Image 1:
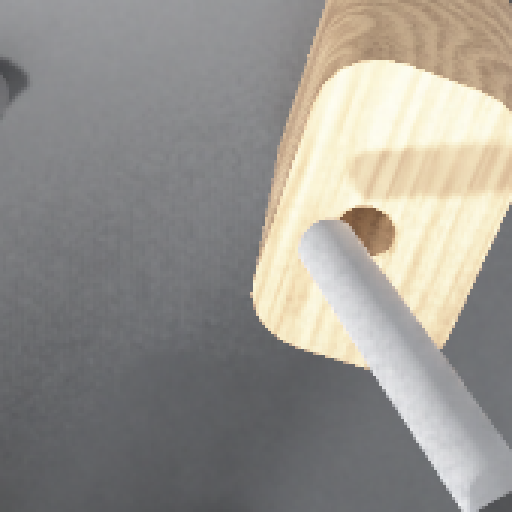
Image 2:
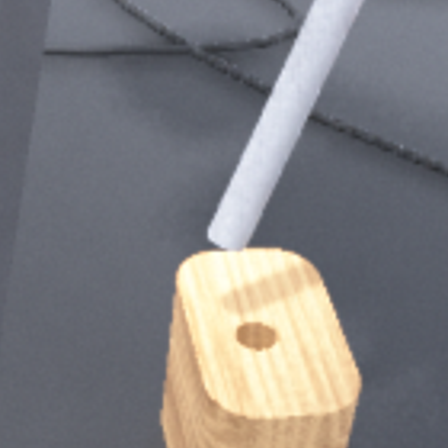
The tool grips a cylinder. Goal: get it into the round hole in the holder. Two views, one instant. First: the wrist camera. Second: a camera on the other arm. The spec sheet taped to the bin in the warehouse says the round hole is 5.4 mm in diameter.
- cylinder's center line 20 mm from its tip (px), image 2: (293, 96)
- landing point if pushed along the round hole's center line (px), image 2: (216, 312)
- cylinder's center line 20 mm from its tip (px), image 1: (412, 371)
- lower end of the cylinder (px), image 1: (327, 245)

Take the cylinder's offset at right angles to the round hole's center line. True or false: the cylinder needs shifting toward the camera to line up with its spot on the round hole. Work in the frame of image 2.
True
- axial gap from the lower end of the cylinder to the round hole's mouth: 11.4 mm
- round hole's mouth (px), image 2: (256, 333)

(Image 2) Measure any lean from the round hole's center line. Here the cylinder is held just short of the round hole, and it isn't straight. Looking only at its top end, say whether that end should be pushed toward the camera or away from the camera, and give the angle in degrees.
Toward the camera, 16°

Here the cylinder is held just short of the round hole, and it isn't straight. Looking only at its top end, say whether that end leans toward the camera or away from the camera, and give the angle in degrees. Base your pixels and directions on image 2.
Away from the camera, 16°
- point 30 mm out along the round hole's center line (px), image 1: (347, 439)
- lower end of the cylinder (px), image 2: (225, 241)
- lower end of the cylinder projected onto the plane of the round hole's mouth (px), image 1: (335, 178)
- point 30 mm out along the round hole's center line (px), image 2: (289, 133)
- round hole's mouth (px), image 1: (365, 234)
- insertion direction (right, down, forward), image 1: [-0.02, -0.67, 0.75]
